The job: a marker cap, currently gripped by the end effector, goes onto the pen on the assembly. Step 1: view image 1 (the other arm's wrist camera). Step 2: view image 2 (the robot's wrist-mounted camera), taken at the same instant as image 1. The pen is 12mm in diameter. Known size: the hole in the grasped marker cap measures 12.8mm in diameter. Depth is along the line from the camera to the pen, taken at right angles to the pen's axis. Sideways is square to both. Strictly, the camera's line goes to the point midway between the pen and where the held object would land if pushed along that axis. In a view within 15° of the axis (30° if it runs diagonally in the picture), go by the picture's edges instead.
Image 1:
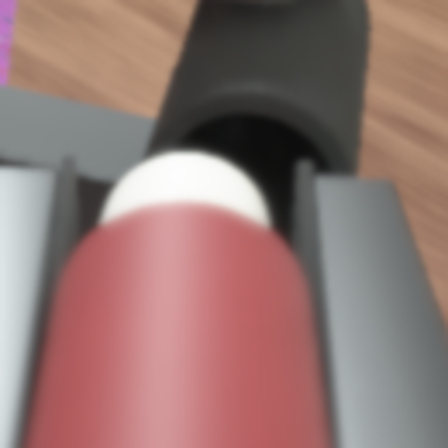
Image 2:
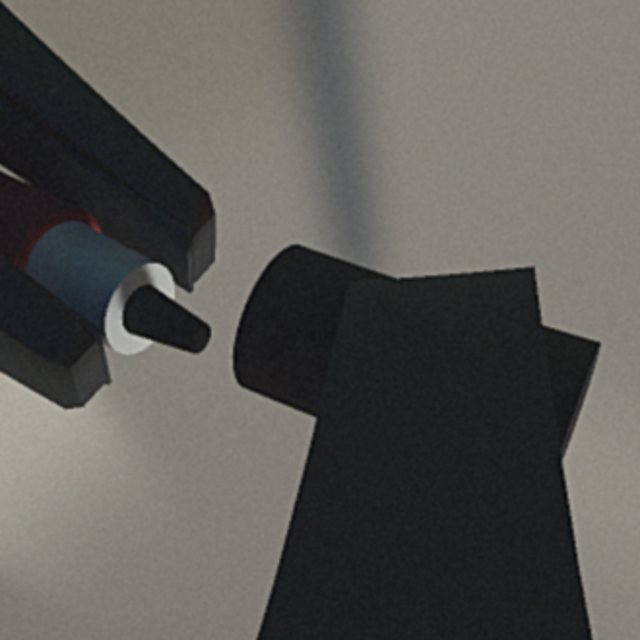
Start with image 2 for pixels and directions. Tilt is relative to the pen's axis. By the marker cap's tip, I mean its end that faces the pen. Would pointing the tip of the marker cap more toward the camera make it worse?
Yes

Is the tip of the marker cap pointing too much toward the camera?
Yes

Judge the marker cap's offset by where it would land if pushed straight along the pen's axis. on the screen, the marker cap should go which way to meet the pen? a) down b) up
a

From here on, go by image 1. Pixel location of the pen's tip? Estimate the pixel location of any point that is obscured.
(186, 188)

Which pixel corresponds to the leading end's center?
(248, 191)

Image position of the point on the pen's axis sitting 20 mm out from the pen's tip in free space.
(189, 101)

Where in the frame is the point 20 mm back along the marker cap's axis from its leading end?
(271, 78)

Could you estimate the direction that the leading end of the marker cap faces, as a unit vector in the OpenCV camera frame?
[-0.10, 0.36, -0.93]

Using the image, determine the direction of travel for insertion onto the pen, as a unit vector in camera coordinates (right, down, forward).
[0.02, 0.23, -0.97]

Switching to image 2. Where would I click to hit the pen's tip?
(200, 338)

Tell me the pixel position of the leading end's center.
(270, 316)

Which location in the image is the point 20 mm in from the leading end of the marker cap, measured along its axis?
(456, 383)

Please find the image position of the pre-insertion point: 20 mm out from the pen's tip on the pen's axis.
(361, 412)

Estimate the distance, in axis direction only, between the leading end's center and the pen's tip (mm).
6.7

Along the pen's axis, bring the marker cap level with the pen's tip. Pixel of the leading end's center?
(219, 293)

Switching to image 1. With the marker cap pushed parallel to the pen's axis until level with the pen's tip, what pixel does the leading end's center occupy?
(250, 224)

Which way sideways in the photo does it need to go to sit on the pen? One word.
left

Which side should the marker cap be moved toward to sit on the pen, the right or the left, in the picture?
left

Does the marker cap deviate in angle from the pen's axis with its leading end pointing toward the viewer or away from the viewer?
away

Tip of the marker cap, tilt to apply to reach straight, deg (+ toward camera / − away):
8°
